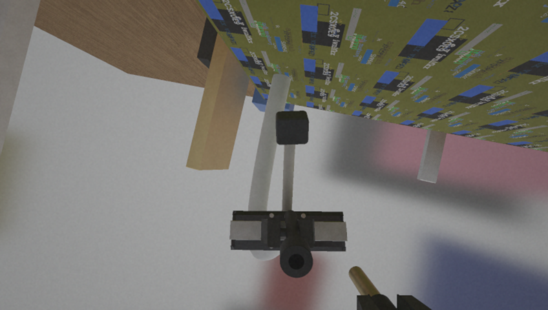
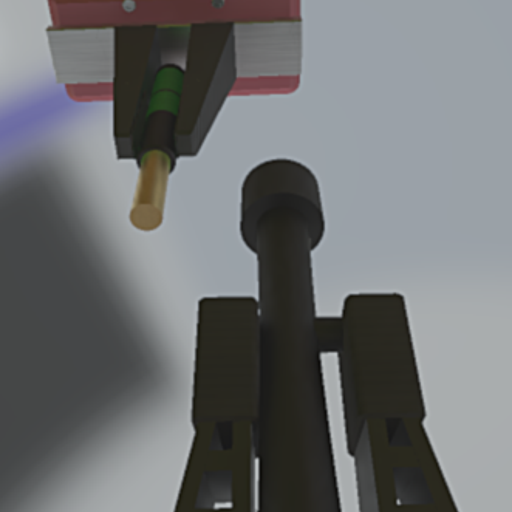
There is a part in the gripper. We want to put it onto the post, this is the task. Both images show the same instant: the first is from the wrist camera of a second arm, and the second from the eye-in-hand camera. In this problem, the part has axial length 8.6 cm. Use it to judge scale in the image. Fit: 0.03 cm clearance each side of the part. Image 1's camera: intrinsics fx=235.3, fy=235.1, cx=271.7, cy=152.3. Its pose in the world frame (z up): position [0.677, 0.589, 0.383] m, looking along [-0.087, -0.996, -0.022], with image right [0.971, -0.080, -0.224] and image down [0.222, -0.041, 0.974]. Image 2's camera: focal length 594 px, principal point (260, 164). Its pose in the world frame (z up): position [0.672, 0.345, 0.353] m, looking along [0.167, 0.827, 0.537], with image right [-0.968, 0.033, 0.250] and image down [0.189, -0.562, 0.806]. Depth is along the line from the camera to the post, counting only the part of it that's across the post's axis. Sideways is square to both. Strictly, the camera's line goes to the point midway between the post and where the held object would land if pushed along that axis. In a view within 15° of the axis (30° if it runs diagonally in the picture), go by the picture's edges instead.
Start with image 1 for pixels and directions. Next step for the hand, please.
Tilt the part's tail end 3 deg left, pivoting on its leading end. Move the part 27 mm right and 19 mm to the far side. Then push it straight on.

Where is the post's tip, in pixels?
(355, 273)

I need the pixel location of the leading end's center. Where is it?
(296, 261)

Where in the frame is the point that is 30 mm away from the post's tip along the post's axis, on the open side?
(339, 249)

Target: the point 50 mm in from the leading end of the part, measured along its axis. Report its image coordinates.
(292, 230)

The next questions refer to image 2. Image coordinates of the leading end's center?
(280, 191)

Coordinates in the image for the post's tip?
(146, 217)

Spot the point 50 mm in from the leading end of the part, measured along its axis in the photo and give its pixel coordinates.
(290, 359)

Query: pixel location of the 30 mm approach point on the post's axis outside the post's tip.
(130, 306)

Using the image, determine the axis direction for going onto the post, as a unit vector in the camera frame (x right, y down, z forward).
[-0.06, -0.51, 0.86]

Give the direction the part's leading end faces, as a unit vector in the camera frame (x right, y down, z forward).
[0.00, -0.51, 0.86]

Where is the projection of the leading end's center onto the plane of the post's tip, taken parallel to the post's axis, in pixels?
(279, 188)

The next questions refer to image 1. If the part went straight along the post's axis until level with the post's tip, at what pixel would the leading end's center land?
(296, 262)

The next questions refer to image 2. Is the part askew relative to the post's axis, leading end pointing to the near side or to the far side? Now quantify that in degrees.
0 deg

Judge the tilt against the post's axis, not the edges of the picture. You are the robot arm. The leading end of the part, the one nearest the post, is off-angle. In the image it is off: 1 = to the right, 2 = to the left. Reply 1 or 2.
1

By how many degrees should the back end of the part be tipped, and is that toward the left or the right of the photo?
3°, toward the right.
